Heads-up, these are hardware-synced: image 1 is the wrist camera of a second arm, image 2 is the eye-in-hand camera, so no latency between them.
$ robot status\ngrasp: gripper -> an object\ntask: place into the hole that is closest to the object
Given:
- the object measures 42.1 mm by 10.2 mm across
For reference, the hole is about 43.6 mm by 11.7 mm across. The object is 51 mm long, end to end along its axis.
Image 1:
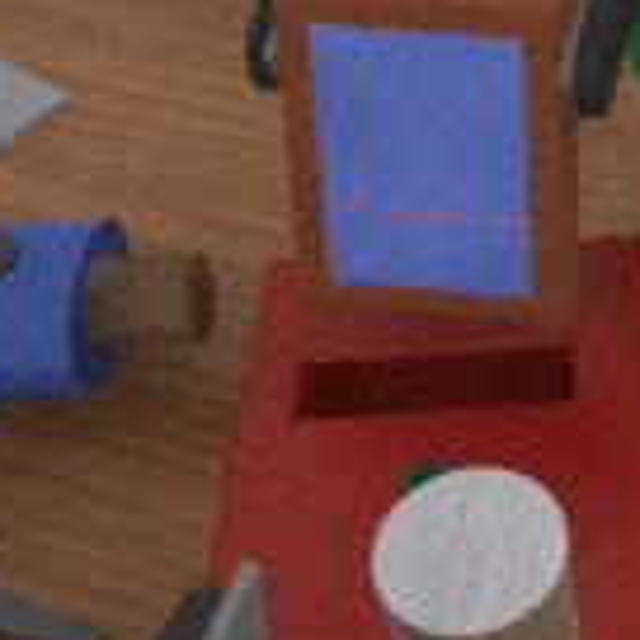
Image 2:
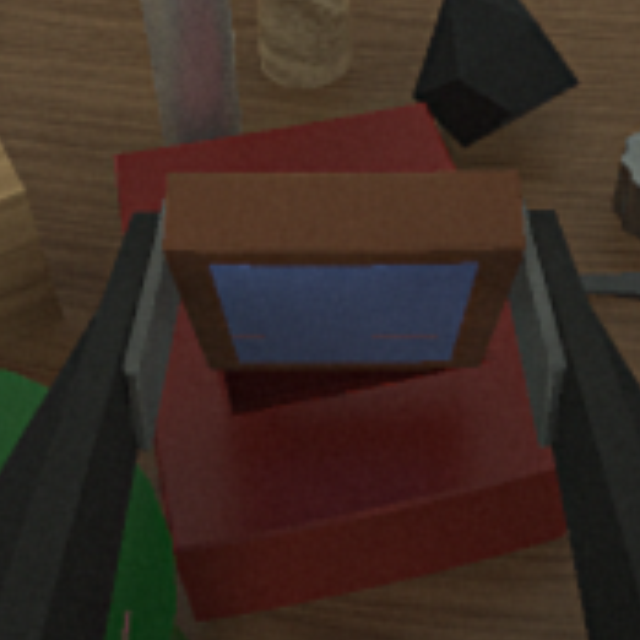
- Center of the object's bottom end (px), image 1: [442, 300]
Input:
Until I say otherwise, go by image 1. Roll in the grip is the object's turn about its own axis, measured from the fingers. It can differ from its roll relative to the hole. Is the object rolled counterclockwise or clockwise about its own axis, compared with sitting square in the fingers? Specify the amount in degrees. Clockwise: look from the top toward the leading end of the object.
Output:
0 degrees
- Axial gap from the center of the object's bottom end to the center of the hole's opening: 13 mm
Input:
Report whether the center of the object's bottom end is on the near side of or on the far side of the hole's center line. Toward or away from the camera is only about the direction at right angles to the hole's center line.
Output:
Far side
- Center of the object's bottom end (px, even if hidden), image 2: [344, 340]
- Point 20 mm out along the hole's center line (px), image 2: [351, 286]
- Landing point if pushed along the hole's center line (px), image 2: [345, 383]
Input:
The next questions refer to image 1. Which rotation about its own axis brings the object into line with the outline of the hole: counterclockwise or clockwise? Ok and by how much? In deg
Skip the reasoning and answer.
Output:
14 degrees counterclockwise
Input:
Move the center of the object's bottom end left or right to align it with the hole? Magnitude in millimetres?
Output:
3 mm left
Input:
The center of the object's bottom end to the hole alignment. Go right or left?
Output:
Left
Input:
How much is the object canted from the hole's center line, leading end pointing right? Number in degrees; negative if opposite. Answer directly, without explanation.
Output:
-7
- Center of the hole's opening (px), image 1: [436, 377]
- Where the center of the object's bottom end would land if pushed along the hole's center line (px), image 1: [452, 353]
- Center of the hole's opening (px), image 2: [352, 358]
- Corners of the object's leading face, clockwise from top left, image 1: [329, 274], [576, 298], [561, 327], [307, 301]
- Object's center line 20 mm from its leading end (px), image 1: [435, 184]
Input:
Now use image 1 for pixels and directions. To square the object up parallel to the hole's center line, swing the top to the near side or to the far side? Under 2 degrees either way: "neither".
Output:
Near side
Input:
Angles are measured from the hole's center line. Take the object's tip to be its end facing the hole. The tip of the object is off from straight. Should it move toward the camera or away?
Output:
away
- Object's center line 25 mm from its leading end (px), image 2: [344, 287]
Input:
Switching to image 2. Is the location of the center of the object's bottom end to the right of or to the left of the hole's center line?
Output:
Left
